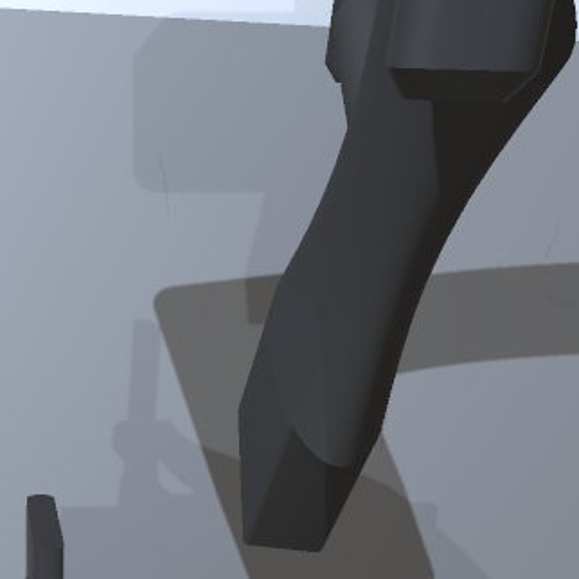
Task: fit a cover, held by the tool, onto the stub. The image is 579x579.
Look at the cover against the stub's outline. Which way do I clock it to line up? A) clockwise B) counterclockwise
B

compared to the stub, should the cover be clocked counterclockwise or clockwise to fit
counterclockwise

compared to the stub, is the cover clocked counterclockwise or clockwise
clockwise

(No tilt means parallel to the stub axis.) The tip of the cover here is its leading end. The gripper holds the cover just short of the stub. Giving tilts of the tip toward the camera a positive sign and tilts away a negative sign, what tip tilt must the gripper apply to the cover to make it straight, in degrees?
+31°

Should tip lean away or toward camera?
toward

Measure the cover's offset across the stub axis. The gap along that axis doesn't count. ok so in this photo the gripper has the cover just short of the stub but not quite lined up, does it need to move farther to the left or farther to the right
farther to the left

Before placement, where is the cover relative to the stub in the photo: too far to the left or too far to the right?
It's too far to the right.

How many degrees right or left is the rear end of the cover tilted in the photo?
6° right.

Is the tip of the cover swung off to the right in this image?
No.

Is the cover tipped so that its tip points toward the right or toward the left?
Its tip points toward the left.
